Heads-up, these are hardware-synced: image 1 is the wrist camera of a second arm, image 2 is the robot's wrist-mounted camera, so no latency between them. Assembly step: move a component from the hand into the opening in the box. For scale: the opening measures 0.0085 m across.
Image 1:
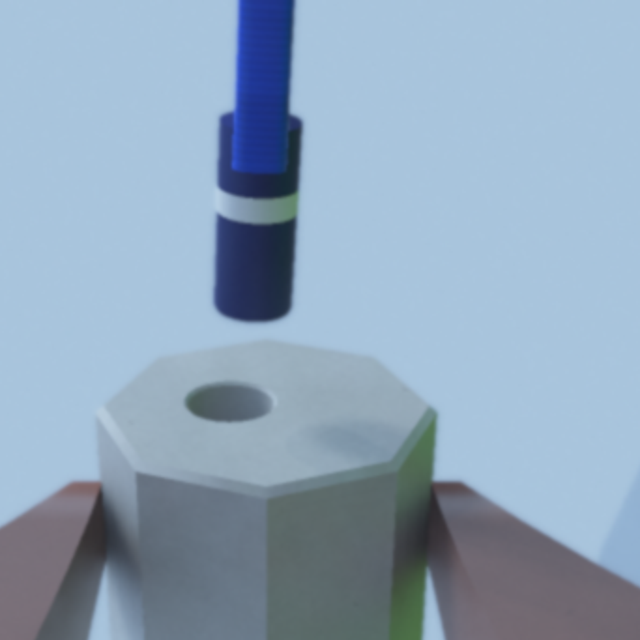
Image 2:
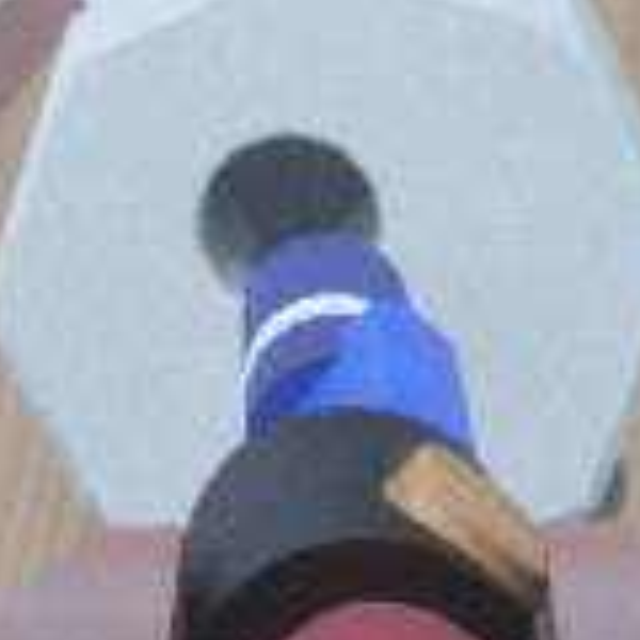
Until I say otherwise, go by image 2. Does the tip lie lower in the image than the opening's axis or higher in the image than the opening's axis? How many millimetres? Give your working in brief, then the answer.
Tip at [326, 313], opening at [290, 227]
Gap along the axis ≈ 9.9 mm
Pushed straight in, it lands at [327, 257]
Its miss has a component of 29.5 px down in the image
Scale that way ≈ 20.82 px/mm
Offset = 29.5 / 20.82 = 1.4 mm
So: Lower, 1.4 mm
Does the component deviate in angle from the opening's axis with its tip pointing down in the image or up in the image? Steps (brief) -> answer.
Tip at [326, 313]
30 mm back along its center line: [348, 549]
If it were straight, that would be at [322, 524]
The difference has a component of 24.8 px down in the image
At about 25.19 px/mm, that's 24.8 / 25.19 = 1.0 mm
Its tail end leans asin(1.0 / 30) = 2° that way, so its tip points up in the image
So: Up
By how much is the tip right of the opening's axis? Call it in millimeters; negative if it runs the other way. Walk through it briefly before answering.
Tip at [326, 313], opening at [290, 227]
Gap along the axis ≈ 9.9 mm
Pushed straight in, it lands at [327, 257]
Its miss has a component of 37.1 px right
Scale that way ≈ 21.38 px/mm
Offset = 37.1 / 21.38 = 1.7 mm
So: 1.7
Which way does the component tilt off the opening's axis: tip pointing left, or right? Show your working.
Tip at [326, 313]
30 mm back along its center line: [348, 549]
If it were straight, that would be at [322, 524]
The difference has a component of 26.4 px right
At about 26.56 px/mm, that's 26.4 / 26.56 = 1.0 mm
Its tail end leans asin(1.0 / 30) = 2° that way, so its tip points left
So: Left
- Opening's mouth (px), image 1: [230, 401]
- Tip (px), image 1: [252, 307]
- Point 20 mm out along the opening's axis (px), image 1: [227, 205]
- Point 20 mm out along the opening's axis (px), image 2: [283, 344]
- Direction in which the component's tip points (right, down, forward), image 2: [-0.04, -0.37, 0.93]
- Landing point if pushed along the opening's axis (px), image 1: [253, 400]
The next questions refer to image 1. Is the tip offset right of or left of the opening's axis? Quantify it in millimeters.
Right, 2.2 mm
